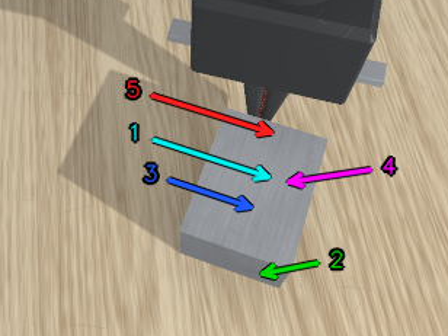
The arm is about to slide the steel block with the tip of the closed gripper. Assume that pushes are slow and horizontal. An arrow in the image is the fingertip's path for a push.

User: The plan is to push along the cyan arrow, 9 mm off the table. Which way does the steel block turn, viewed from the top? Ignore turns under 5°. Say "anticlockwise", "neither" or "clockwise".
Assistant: clockwise
